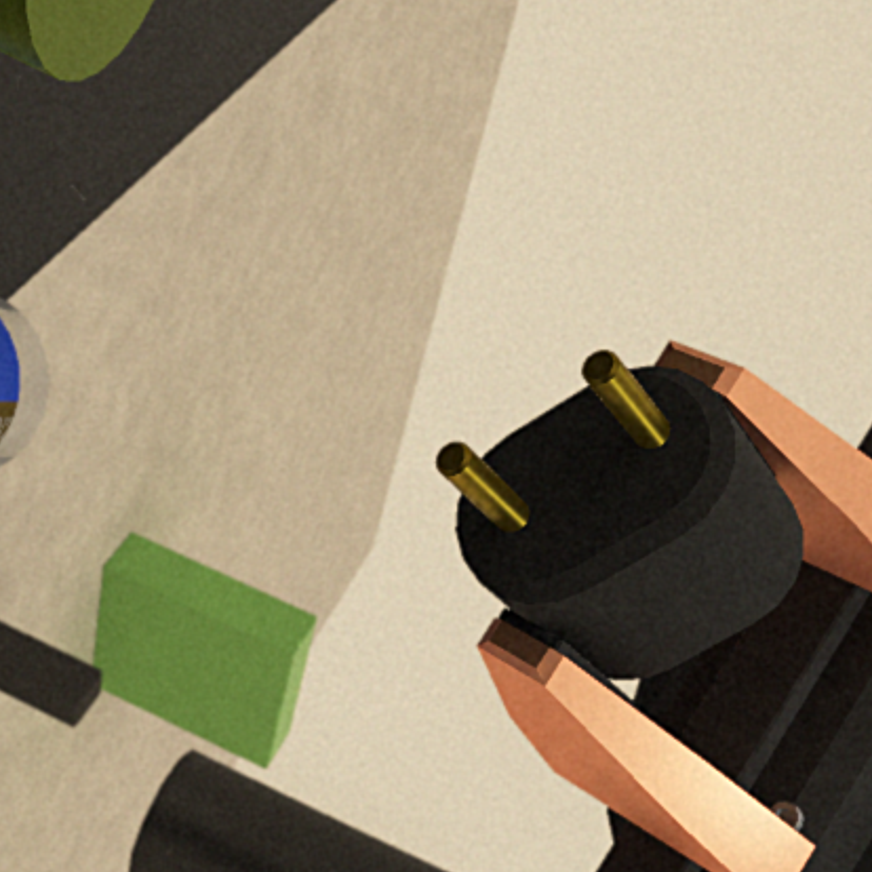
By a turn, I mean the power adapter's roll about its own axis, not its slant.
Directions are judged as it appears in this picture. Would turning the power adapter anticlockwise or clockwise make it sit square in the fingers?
anticlockwise
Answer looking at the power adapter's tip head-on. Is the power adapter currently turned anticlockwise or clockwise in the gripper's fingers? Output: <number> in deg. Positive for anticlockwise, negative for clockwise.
-31
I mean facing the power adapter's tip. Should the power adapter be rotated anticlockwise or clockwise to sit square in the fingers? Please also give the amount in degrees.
31° anticlockwise
